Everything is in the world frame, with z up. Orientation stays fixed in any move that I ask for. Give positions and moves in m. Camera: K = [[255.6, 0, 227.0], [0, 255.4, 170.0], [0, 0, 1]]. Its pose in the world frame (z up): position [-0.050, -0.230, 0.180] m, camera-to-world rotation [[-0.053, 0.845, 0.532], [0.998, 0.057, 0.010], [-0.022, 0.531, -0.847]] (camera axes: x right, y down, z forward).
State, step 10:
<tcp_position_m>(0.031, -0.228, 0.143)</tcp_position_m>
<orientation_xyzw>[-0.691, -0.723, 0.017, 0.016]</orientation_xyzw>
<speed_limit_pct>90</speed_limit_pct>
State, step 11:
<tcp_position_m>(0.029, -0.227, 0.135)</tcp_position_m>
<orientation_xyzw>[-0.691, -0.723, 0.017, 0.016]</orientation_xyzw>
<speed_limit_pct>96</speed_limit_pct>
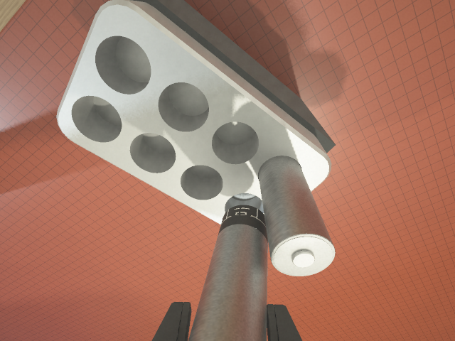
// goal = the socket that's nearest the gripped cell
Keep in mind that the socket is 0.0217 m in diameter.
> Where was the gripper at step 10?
(0.031, -0.228, 0.143)
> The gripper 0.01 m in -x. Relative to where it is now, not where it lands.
(-0.010, 0.000, 0.000)
